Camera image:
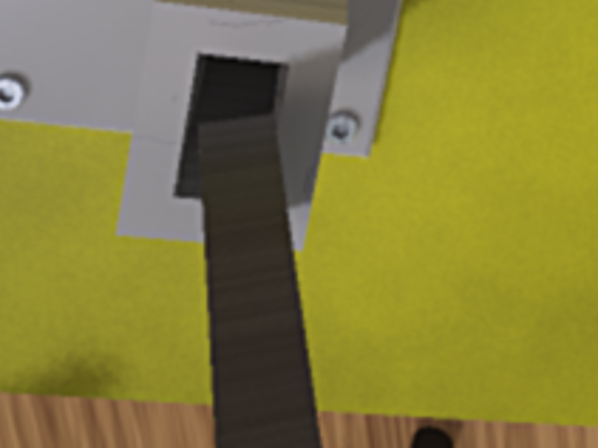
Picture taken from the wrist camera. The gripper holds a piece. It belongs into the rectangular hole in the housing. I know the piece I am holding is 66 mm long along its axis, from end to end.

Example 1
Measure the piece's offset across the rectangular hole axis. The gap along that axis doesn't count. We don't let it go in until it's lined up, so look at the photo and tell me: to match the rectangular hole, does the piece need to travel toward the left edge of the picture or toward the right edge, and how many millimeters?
Toward the left edge, 1.6 mm
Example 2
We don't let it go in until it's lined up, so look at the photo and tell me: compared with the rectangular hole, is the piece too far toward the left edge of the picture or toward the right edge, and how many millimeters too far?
Toward the right edge, 1.6 mm
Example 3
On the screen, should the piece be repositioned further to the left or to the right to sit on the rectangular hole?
It should be repositioned further to the left.
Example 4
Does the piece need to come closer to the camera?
Yes.
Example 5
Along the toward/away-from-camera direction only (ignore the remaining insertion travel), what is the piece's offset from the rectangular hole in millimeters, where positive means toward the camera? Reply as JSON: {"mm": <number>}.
{"mm": -3.2}
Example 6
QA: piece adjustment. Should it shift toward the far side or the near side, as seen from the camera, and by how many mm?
Near side, 3.2 mm
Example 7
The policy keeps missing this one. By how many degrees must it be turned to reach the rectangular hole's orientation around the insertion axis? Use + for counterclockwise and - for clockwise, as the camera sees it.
-11°
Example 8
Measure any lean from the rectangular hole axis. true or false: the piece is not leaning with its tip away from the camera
true
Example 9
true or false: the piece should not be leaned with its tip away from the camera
false
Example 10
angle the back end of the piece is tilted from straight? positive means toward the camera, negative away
-7°
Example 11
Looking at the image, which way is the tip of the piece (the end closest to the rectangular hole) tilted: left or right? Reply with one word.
left
